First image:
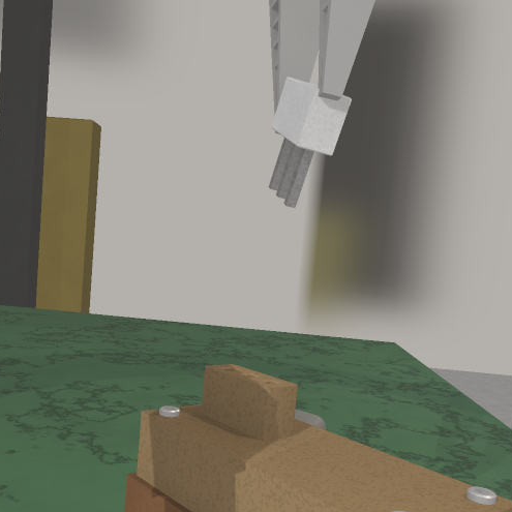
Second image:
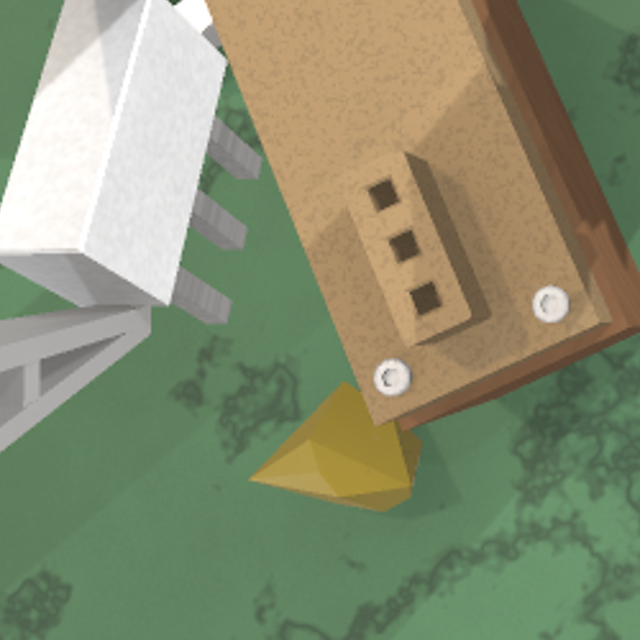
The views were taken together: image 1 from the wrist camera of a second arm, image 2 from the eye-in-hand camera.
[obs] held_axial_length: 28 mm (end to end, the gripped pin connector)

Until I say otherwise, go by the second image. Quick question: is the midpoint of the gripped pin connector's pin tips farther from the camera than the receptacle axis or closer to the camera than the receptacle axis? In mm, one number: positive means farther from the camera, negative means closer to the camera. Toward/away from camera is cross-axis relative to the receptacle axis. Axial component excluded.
4.3

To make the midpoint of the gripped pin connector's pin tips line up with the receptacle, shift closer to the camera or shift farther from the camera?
Closer
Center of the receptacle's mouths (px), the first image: (249, 375)
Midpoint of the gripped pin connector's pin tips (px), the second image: (235, 238)
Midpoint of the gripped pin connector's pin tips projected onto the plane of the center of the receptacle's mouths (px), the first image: (264, 374)
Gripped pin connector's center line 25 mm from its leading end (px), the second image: (94, 131)

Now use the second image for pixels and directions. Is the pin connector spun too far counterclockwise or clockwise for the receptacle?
Clockwise

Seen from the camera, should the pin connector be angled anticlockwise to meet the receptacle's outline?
Yes

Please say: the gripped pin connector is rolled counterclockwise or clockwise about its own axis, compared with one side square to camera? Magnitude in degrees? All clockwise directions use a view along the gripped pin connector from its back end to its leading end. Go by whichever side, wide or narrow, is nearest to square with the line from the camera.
Counterclockwise, 33 degrees
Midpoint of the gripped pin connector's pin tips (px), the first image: (281, 197)

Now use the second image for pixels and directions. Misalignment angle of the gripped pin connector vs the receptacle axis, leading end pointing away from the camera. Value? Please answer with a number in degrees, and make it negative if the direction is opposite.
-10

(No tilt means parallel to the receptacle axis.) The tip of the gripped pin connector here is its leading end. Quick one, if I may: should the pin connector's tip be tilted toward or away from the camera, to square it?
Away
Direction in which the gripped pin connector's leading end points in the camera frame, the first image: [-0.27, 0.88, 0.38]
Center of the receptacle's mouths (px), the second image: (403, 246)

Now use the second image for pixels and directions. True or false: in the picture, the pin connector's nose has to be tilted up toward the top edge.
True

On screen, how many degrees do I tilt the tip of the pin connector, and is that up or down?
17°, up
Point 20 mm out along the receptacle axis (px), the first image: (256, 299)
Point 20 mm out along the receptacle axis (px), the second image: (359, 238)
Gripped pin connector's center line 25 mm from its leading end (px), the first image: (313, 100)
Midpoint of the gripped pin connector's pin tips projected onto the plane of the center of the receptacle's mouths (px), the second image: (371, 256)

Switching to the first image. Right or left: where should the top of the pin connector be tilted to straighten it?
left

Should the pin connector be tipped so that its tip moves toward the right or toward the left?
Its tip should move toward the right.
